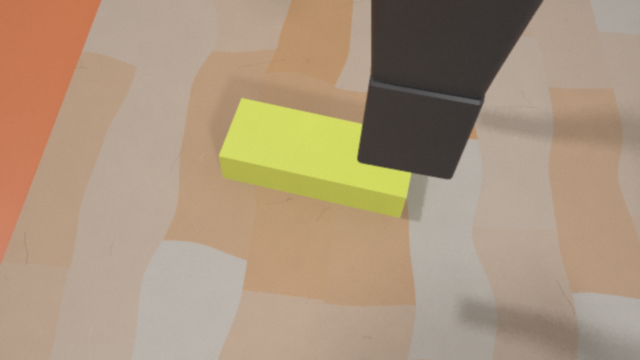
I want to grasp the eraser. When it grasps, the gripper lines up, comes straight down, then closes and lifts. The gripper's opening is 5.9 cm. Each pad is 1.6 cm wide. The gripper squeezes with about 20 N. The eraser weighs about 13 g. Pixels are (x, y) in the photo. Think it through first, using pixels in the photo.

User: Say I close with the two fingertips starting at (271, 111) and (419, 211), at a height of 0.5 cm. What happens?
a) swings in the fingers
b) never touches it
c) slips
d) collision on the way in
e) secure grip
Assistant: Way in: a finger hits the eraser at (242, 99).
Answer: d
